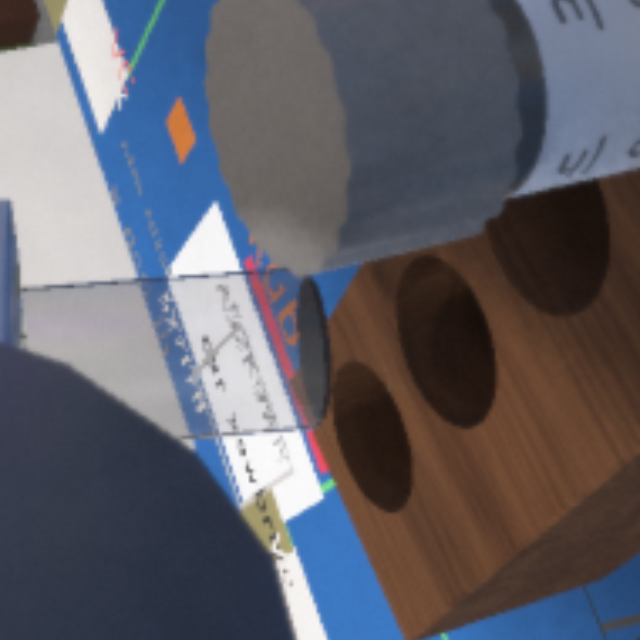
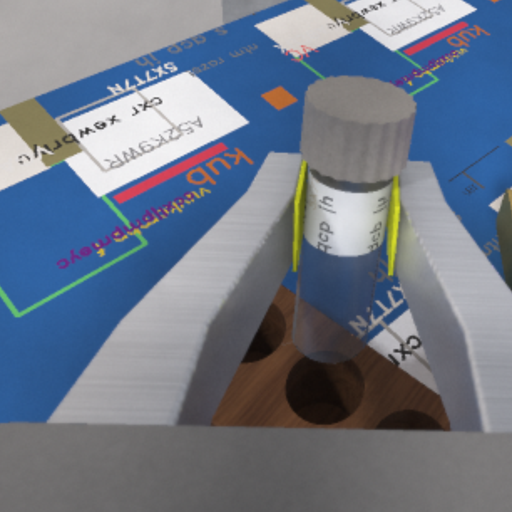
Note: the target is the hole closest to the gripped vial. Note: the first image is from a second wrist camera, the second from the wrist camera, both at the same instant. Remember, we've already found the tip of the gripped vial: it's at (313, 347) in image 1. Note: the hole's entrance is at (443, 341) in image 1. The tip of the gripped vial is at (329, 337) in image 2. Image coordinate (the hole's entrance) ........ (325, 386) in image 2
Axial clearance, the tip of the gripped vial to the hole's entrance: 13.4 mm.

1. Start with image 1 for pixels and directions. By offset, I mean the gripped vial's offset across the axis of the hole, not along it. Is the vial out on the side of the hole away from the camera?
Yes

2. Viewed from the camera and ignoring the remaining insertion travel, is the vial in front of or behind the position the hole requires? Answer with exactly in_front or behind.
behind

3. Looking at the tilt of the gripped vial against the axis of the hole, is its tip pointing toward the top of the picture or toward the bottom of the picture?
down

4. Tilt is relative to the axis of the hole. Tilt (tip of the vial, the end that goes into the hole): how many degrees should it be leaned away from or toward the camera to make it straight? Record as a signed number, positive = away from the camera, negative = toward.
11.8°

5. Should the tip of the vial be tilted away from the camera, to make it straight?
Yes

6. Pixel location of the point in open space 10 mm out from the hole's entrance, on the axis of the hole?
(366, 362)

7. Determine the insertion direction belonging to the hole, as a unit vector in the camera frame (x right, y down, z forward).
[0.93, -0.20, 0.31]

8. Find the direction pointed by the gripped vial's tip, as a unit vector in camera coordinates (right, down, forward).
[0.99, -0.07, 0.08]

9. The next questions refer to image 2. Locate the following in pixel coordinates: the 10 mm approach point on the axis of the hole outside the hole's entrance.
(327, 366)

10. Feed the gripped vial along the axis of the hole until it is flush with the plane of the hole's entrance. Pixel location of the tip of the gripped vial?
(326, 365)

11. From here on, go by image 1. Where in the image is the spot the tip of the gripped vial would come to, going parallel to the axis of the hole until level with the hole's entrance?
(416, 320)
